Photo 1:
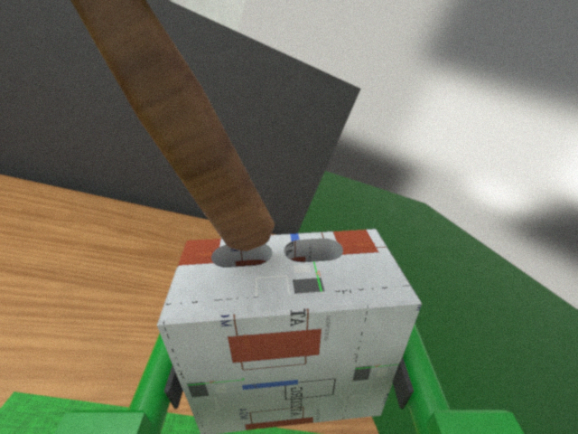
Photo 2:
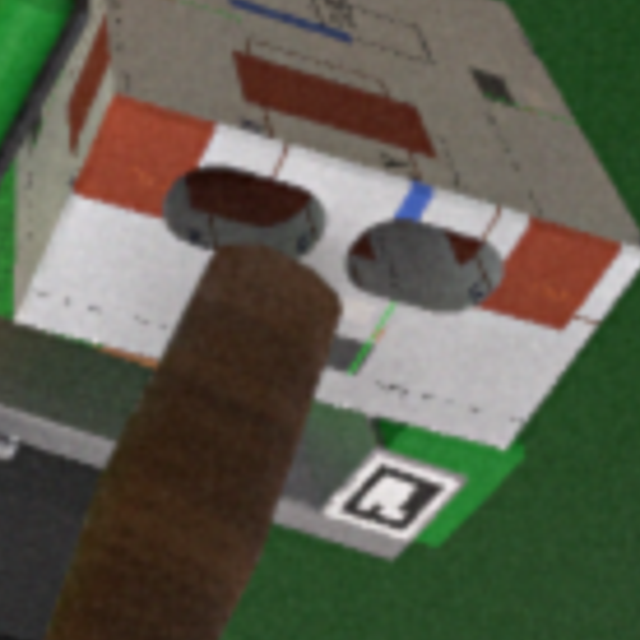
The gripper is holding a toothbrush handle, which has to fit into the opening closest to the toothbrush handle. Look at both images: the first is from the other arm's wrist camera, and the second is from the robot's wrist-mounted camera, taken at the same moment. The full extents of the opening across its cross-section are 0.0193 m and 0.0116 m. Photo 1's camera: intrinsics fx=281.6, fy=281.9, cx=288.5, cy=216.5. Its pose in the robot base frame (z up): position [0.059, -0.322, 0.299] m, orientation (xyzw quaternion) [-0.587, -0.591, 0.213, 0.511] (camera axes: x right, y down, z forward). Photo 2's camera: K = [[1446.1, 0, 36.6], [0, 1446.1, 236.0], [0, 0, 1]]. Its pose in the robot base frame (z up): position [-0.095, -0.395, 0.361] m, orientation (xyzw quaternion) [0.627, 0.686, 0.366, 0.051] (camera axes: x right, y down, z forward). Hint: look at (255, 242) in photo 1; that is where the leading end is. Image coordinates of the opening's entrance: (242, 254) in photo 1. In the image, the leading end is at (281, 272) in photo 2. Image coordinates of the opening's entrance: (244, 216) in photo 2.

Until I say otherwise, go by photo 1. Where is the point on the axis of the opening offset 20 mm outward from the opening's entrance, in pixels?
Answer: (235, 199)
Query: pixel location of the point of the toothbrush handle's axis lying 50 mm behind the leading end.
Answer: (150, 71)
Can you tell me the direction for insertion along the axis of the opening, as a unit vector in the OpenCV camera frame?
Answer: [0.00, 0.84, 0.54]
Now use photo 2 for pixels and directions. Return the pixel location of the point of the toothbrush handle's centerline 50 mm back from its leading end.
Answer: (159, 564)
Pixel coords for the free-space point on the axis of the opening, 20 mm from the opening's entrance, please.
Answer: (268, 329)
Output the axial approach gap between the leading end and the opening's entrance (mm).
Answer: 5.9 mm
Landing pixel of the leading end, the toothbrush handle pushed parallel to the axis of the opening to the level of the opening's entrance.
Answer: (274, 241)
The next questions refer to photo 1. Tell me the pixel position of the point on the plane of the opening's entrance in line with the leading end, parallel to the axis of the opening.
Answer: (257, 257)
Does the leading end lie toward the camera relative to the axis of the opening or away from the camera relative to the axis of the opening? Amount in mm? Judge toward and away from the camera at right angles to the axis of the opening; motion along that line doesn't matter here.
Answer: Toward, 2.6 mm
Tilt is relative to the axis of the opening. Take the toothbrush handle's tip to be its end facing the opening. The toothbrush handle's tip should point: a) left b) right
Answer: a
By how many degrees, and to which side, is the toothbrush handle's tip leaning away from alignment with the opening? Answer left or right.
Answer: 21.4 degrees, right
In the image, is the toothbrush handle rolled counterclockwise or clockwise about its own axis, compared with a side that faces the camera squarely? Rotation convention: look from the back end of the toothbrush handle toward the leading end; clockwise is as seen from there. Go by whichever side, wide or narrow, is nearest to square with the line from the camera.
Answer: Clockwise
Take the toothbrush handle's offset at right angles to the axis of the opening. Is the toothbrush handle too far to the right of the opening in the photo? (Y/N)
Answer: Y
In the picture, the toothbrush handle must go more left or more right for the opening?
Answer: More left
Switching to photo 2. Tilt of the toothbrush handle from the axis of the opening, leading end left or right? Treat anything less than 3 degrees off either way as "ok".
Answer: Right
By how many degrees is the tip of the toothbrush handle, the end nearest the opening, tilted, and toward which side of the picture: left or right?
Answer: 18.2° to the right
